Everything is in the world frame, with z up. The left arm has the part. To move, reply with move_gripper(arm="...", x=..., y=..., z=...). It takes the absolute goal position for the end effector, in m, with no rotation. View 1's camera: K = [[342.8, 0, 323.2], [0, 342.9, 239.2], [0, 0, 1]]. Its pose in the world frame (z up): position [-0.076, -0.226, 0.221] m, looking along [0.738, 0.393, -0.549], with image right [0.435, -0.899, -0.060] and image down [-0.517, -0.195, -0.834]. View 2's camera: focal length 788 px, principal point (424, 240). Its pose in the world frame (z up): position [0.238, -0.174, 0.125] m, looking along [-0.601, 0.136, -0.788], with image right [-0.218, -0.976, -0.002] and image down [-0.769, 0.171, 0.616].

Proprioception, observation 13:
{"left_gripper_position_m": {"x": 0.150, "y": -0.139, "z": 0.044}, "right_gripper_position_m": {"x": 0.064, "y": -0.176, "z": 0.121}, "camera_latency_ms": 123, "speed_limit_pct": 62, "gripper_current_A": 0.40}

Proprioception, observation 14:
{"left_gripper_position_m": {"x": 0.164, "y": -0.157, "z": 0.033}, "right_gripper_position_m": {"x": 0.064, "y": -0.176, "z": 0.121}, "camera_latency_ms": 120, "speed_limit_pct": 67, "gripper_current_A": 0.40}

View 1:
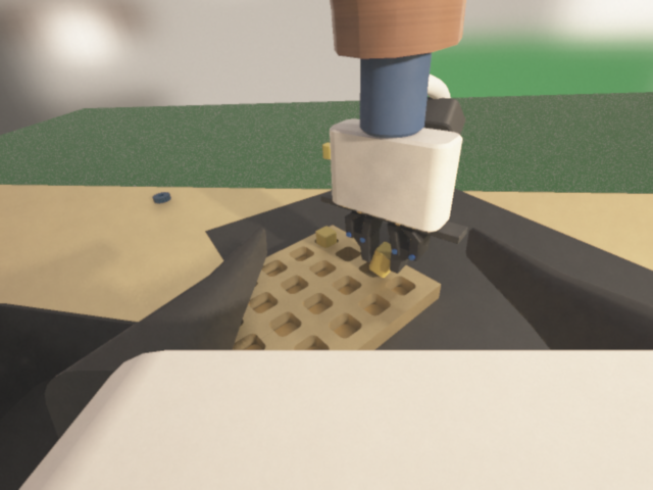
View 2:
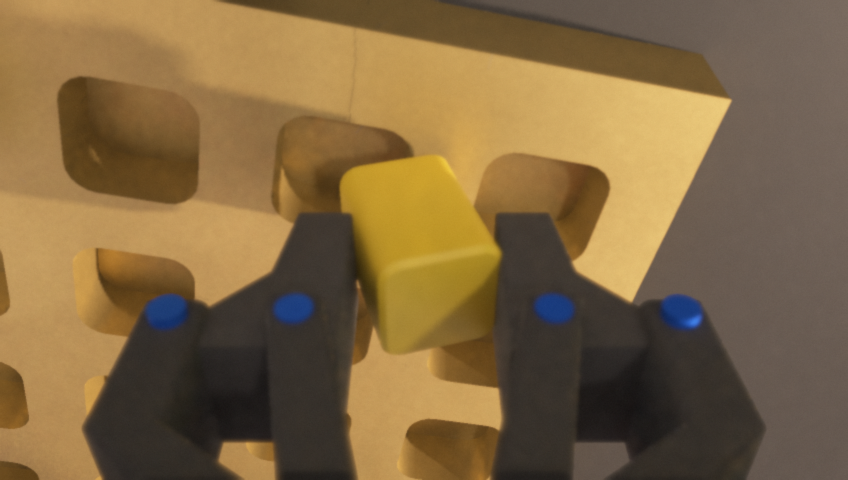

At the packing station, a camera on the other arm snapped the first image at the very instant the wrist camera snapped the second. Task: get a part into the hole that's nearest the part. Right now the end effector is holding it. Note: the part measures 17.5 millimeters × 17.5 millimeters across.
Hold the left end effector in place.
move_gripper(arm="left", x=0.164, y=-0.157, z=0.033)
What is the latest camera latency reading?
120 ms
